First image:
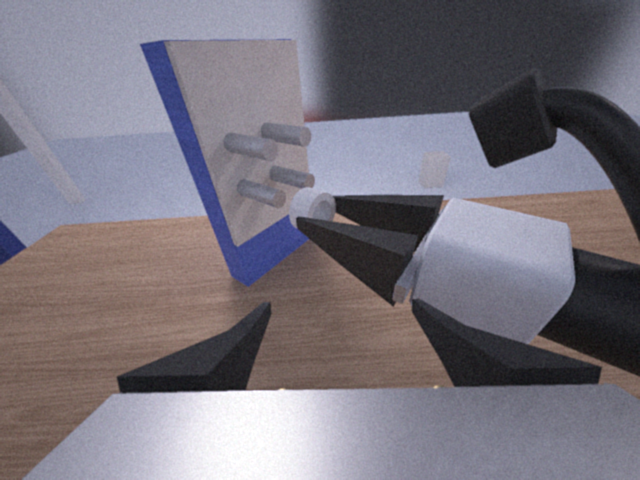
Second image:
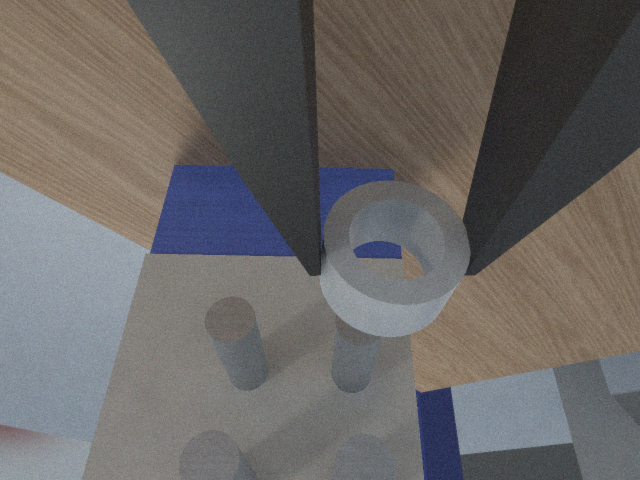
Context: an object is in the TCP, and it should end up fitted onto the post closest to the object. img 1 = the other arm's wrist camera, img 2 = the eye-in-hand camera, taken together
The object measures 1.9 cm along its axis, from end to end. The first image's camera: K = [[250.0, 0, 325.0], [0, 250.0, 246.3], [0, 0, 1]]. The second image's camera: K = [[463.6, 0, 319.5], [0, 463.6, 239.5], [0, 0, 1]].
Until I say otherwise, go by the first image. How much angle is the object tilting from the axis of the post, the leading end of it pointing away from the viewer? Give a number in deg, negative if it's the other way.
3
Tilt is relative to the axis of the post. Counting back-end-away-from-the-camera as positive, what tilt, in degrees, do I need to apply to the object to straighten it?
3 degrees
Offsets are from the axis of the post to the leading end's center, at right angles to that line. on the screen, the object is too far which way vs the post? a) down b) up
a
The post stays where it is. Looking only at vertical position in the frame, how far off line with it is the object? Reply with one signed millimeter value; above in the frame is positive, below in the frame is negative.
-1 mm
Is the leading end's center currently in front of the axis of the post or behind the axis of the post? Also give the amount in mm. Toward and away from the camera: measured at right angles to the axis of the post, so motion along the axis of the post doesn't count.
in front, 4 mm
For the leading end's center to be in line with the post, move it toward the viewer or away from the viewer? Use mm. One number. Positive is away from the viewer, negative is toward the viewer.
4
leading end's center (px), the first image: (304, 208)
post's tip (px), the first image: (279, 199)
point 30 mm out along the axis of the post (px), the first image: (305, 207)
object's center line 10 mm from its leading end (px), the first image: (313, 211)
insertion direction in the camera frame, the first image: [-0.80, -0.33, 0.50]
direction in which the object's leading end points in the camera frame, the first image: [-0.77, -0.33, 0.54]
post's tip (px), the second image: (360, 321)
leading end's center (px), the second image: (383, 276)
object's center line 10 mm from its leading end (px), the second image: (390, 257)
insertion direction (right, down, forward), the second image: [0.00, 0.57, 0.82]
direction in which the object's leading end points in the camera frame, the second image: [-0.05, 0.54, 0.84]
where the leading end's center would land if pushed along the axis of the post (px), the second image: (371, 326)
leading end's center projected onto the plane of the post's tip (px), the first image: (276, 199)
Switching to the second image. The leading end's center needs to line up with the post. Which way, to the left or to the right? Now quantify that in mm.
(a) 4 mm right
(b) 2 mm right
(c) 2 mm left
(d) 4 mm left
d
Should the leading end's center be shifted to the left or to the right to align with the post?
left
